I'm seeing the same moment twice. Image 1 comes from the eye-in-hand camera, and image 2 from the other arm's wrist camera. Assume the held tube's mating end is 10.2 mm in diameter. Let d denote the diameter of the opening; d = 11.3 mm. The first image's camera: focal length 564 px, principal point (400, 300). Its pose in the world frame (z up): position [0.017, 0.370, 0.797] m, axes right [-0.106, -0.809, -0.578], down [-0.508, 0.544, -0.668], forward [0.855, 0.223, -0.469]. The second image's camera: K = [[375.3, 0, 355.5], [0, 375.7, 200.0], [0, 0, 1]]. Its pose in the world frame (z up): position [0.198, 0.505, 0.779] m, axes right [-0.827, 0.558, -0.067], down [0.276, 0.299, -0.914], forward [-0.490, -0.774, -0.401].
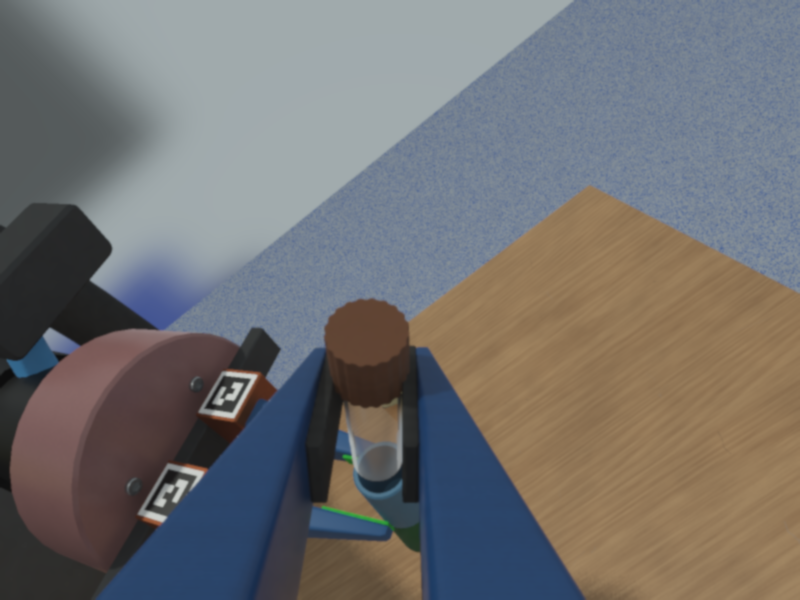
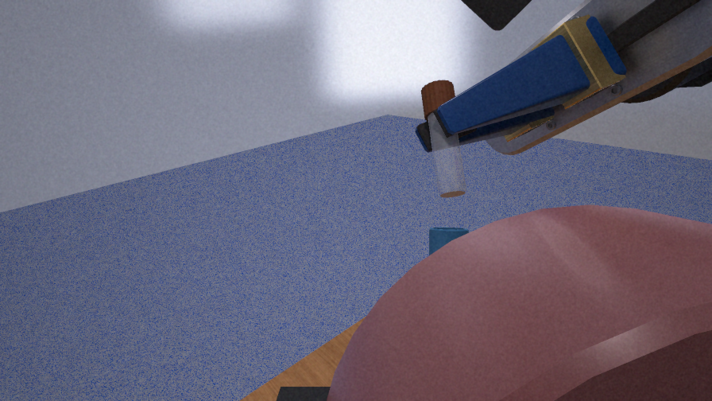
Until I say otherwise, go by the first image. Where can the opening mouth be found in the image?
(381, 468)
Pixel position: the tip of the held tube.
(377, 459)
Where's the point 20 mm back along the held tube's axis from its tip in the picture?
(373, 410)
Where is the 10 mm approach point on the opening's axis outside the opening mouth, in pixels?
(367, 450)
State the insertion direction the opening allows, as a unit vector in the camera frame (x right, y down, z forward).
[0.26, 0.62, 0.74]
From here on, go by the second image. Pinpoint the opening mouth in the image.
(448, 228)
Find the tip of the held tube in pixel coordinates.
(452, 194)
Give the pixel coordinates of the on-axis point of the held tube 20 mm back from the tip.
(445, 143)
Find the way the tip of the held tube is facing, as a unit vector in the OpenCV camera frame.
[0.08, 0.97, -0.24]
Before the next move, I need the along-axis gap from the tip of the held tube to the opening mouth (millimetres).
12.3
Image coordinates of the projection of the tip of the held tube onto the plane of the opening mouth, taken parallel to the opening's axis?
(452, 227)
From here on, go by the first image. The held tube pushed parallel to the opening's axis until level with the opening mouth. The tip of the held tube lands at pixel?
(393, 482)
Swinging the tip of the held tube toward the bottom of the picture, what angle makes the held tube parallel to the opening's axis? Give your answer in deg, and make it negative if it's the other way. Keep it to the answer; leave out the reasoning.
-1
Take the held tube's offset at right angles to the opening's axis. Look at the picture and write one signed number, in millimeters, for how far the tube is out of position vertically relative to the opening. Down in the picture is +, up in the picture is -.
+3.4 mm
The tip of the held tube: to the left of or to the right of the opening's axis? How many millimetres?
3.0 mm right
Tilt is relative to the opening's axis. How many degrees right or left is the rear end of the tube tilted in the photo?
15° right.
